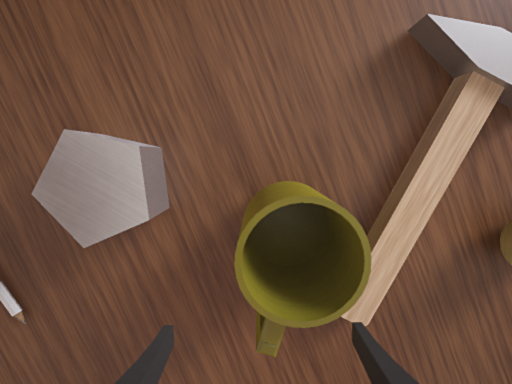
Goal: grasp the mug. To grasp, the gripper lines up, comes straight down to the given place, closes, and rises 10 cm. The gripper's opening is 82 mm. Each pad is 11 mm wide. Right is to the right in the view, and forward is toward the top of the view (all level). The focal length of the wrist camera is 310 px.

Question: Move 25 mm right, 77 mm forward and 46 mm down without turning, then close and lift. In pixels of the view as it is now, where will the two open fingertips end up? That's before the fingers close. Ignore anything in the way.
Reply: [233, 163] and [375, 160]

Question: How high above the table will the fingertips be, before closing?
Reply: 57 mm

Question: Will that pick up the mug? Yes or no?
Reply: No
